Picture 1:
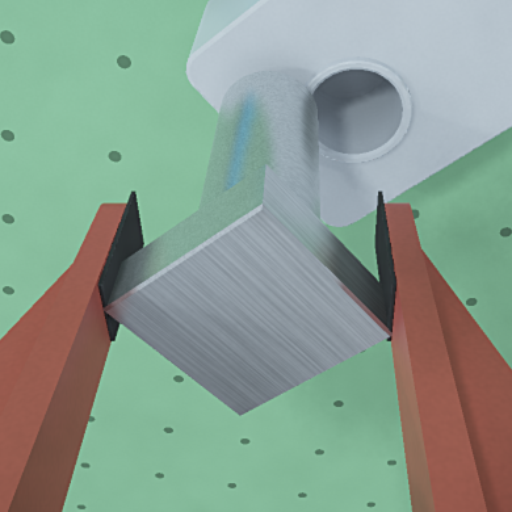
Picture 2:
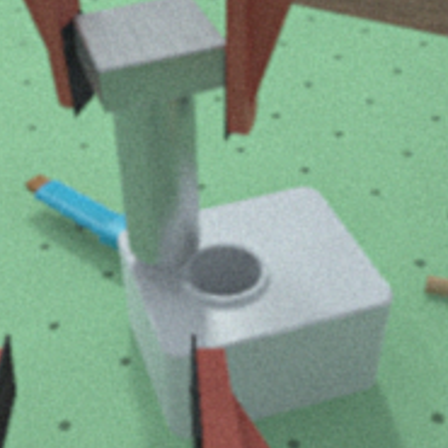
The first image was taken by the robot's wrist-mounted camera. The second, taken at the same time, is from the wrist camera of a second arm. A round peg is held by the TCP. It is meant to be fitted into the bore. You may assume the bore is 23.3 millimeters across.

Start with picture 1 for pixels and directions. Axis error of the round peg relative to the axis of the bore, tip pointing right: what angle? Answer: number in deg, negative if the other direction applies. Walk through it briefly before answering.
Tip at [269, 112]
50 mm back along its center line: [257, 242]
If it were straight, that would be at [257, 242]
The difference has a component of 0.0 px right
At about 5.53 px/mm, that's 0.0 / 5.53 = 0.0 mm
Its back end leans asin(0.0 / 50) = 0° that way
Answer: 0

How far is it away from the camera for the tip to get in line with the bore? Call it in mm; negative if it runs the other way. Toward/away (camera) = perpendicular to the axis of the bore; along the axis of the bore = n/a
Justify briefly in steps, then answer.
Picture 1: tip at [269, 112], bore at [355, 115]
Picture 2: tip at [164, 246], bore at [224, 268]
Let g be the gap along the axis, d the offset away from picture 1's camera, and s the offset to the right in picture 1
s ≈ -20.6 mm
In picture 1 it looks -3.2 mm out along the axis: 0.47 g + 0.87 d + 0.11 s = -3.2
In picture 2 it looks 7.6 mm out along the axis: 0.75 g - 0.63 d - 0.21 s = 7.6
Solving: g = 2.4 mm, d = -2.4 mm
Answer: +2.4
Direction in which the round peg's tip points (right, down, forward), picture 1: [0.00, -0.57, 0.82]
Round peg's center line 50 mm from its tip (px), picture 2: [153, 103]
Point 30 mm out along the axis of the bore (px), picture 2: [223, 189]
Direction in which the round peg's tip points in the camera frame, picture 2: [0.07, 0.68, 0.73]
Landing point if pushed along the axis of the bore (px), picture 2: [165, 251]
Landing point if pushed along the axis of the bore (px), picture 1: [269, 107]
